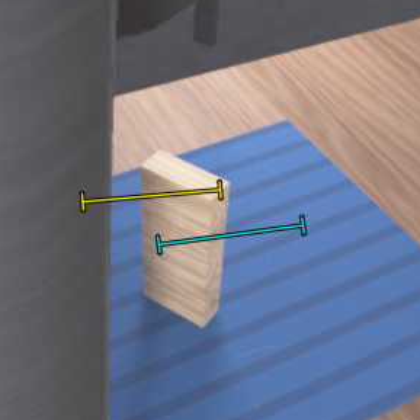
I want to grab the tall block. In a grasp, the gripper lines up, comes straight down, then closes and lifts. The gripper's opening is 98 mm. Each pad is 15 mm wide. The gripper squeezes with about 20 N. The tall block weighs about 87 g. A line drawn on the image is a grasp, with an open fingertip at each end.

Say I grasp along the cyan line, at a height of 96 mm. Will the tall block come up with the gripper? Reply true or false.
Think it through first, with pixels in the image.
Open fingertips: (158, 244) and (303, 225)
Way in: clear.
The fingers overlap it by 31 mm from their tips.
They only catch its edge, so the first finger pushes it aside.
Answer: false
